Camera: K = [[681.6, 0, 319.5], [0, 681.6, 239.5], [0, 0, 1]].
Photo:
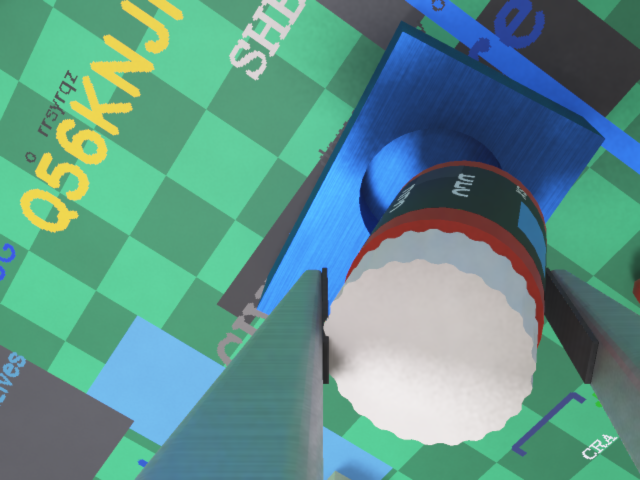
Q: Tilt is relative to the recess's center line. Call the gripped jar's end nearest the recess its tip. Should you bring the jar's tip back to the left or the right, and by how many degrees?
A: The left, 12°

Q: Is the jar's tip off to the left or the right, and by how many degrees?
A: The right, 12°

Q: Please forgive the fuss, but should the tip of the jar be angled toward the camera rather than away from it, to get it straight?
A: Yes

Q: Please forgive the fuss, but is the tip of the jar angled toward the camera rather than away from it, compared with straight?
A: No
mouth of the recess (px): (432, 199)
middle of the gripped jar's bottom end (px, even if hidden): (464, 233)
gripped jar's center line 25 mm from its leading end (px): (448, 283)
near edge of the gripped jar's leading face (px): (452, 168)
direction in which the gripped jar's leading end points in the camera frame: [0.31, -0.37, 0.88]
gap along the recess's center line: 21.4 mm
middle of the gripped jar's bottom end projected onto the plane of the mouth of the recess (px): (455, 197)
